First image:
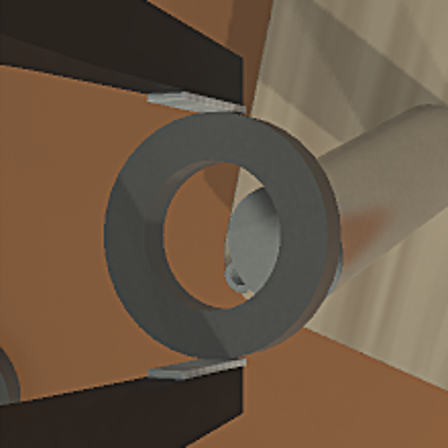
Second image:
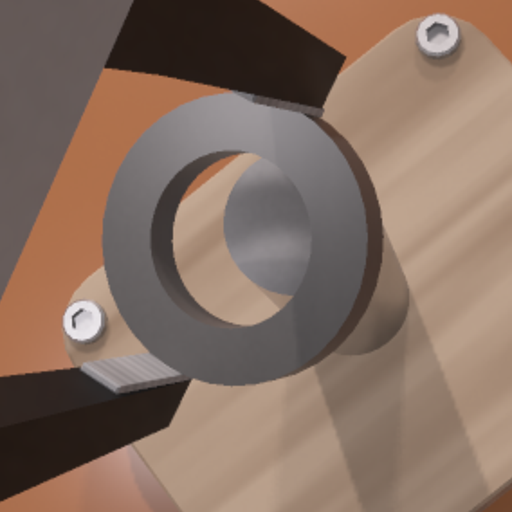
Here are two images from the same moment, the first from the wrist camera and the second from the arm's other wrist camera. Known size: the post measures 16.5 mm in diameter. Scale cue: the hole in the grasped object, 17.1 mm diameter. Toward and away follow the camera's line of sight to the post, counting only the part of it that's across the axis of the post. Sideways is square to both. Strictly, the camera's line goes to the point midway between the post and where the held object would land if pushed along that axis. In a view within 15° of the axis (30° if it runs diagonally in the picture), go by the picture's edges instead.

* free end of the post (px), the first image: (284, 248)
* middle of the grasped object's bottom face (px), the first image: (228, 235)
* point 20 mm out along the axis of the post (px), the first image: (202, 300)
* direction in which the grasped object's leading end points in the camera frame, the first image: [0.44, 0.00, 0.90]
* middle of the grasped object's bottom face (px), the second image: (249, 239)
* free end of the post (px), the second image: (298, 220)
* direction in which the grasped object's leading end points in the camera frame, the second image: [0.44, 0.00, 0.90]
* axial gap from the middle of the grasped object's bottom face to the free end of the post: 12.9 mm
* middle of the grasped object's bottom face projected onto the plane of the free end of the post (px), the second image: (270, 263)
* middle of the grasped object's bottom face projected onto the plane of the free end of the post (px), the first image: (279, 206)
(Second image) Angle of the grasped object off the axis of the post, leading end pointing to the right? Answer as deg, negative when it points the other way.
14
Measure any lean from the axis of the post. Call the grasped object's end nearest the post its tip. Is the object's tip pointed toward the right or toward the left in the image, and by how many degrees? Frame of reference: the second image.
Toward the right, 14°
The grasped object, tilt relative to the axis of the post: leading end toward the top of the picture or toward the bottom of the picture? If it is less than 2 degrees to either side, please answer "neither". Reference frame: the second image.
up
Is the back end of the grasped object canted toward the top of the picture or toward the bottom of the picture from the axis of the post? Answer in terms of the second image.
down
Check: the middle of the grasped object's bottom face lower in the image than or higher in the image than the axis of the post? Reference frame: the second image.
lower
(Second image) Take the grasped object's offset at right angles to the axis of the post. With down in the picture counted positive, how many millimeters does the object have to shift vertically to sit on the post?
-4.6 mm
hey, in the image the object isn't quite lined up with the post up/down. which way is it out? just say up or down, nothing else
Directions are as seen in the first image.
up
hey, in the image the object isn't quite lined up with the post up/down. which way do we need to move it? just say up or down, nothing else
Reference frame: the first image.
down
